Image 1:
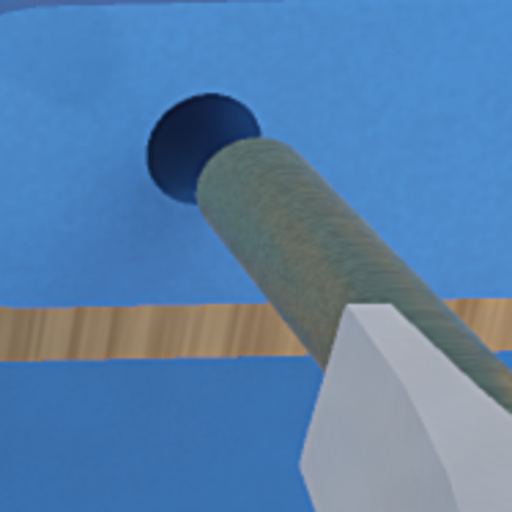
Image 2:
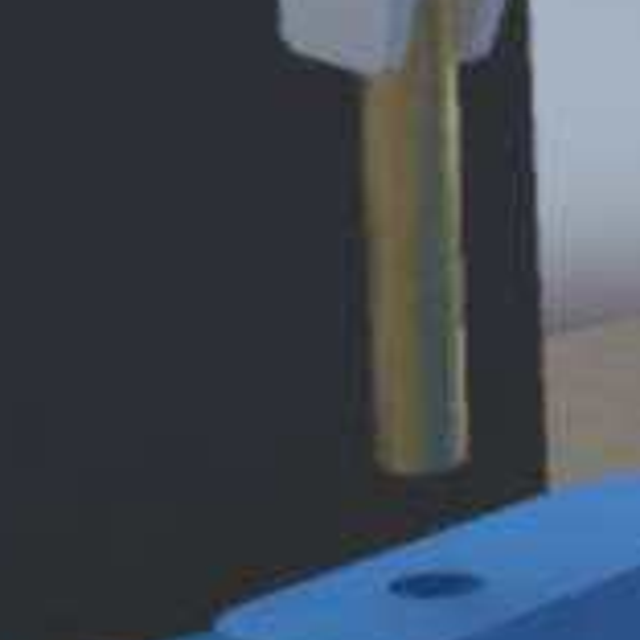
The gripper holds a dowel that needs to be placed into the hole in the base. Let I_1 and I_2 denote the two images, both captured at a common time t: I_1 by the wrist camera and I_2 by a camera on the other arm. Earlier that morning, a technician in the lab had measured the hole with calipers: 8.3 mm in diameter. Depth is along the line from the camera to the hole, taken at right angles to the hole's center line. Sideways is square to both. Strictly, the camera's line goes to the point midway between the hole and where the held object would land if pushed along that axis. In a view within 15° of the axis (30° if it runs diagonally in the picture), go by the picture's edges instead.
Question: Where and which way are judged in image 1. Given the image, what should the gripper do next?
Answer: Tilt the dowel's rear end 8° up in the image, pivoting on its leading end. Shift the dowel 0.0006 m up in the image and 0.0009 m away from the camera. Then slide it straight in.
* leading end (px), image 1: (253, 188)
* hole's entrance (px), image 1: (204, 149)
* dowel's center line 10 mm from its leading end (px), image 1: (302, 245)
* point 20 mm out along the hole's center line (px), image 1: (331, 224)
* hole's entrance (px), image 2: (436, 584)
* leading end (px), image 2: (421, 458)
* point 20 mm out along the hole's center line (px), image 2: (423, 344)
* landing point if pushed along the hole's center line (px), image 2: (428, 587)
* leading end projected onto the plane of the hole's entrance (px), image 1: (188, 149)
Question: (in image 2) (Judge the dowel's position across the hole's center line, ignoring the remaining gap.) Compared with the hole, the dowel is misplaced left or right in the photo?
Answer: Left
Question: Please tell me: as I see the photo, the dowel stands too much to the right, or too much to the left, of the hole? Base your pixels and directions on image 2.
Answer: Too much to the left
